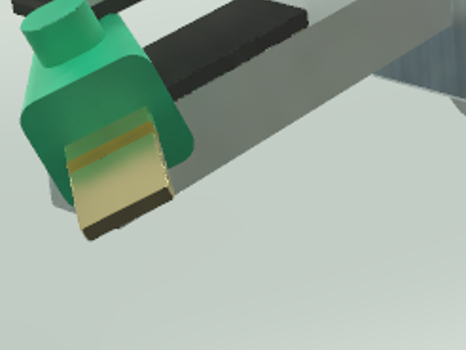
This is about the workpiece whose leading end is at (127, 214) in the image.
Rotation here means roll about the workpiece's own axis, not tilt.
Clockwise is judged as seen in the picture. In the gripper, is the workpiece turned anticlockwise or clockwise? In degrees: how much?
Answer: anticlockwise, 20°
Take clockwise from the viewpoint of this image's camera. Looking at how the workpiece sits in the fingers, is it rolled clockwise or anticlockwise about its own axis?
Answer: anticlockwise
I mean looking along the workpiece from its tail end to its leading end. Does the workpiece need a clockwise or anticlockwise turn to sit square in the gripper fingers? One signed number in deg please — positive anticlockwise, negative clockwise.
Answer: 20
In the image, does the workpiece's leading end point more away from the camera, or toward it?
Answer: toward
